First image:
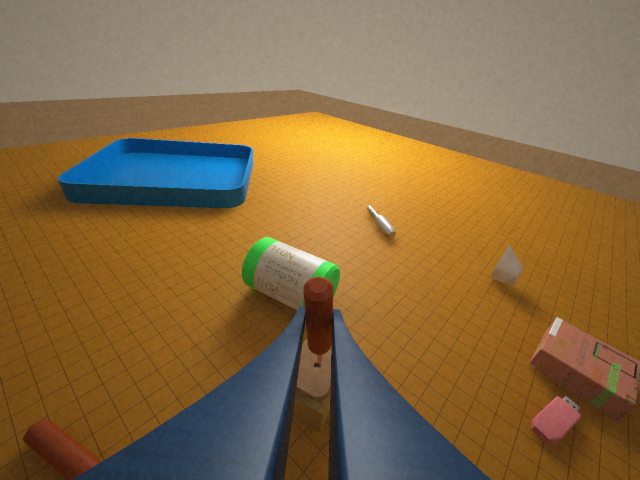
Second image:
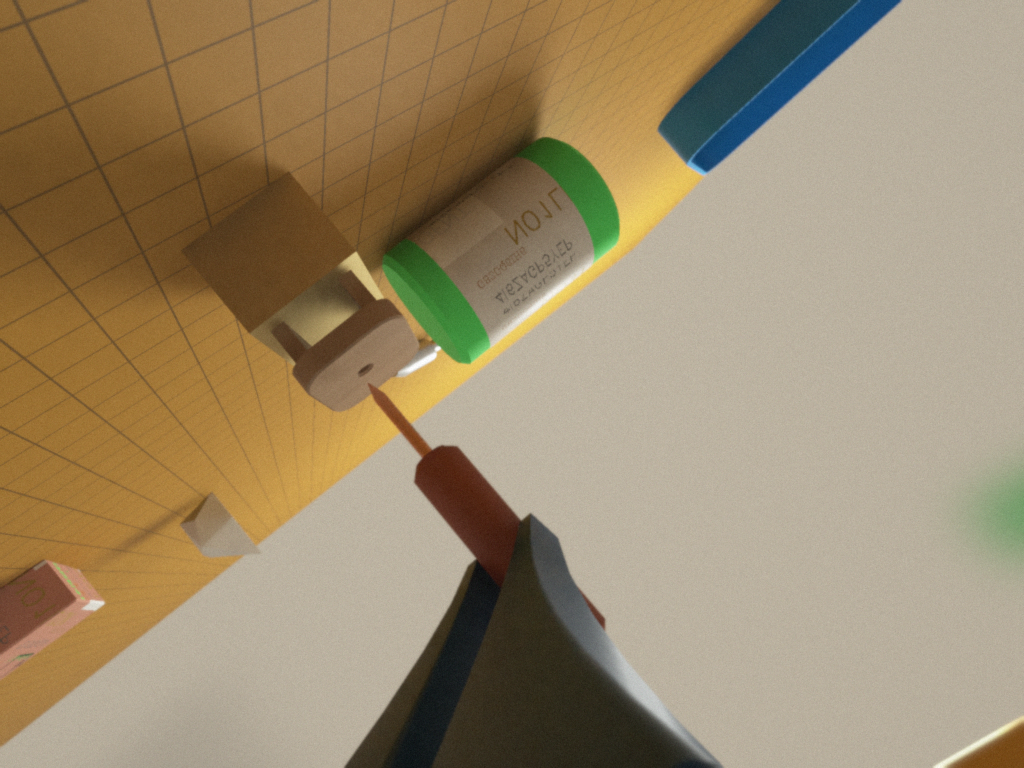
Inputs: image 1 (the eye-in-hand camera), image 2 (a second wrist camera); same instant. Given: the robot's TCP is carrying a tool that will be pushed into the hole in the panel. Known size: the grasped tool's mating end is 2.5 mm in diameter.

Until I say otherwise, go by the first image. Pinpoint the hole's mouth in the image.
[317, 365]
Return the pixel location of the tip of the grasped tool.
[319, 363]
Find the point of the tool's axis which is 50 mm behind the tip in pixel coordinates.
[318, 306]
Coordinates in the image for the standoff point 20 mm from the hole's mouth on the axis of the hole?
[317, 345]
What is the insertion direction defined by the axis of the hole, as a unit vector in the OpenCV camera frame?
[-0.02, 0.74, 0.67]
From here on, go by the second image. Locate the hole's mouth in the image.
[365, 370]
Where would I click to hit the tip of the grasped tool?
[368, 383]
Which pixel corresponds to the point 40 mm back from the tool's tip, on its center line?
[503, 544]
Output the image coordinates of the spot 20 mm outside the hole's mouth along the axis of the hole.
[430, 448]
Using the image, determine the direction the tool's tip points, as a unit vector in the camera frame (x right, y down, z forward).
[-0.65, -0.72, 0.23]
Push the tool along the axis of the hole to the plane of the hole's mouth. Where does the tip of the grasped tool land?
[361, 375]
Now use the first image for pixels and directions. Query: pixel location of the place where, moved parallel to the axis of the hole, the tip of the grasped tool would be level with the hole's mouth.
[319, 365]
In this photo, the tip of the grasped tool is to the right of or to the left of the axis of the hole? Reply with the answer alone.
right
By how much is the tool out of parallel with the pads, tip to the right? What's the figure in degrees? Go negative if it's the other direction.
3
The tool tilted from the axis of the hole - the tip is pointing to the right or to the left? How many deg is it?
right, 2°
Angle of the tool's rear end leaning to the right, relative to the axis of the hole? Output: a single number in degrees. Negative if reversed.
-2
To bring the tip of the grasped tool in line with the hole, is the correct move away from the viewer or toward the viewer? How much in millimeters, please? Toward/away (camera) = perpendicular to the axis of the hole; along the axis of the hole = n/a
toward, 0.1 mm
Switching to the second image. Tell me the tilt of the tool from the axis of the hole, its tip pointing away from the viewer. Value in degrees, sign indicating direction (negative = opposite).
3
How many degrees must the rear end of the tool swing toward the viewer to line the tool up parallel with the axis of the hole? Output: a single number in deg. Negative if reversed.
-3
